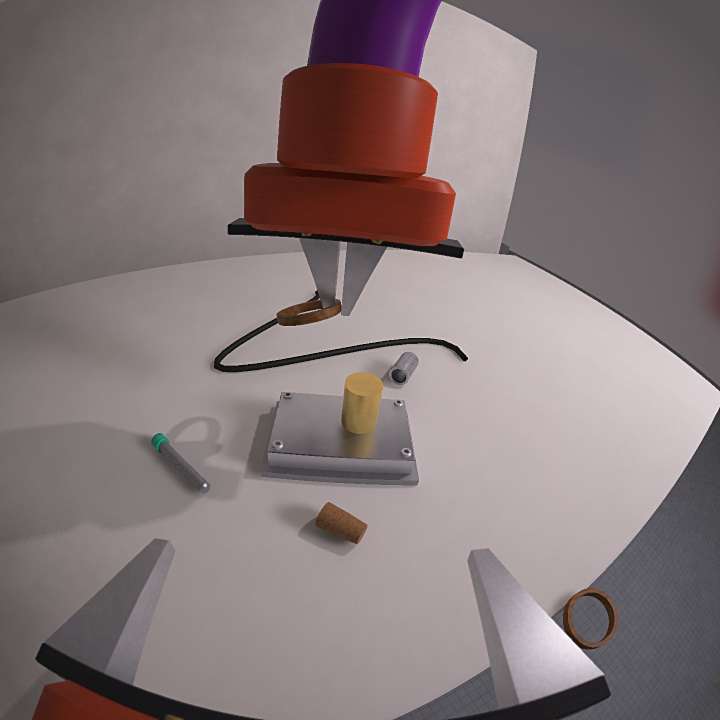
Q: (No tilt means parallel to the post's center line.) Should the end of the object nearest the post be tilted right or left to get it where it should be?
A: left
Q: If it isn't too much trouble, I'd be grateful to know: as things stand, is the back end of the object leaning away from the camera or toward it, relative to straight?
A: Away
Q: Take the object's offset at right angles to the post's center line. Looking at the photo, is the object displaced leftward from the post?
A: Yes
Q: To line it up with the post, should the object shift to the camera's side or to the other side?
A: the camera's side
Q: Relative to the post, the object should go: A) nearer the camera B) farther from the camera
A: A
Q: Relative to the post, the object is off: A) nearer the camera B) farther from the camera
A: B
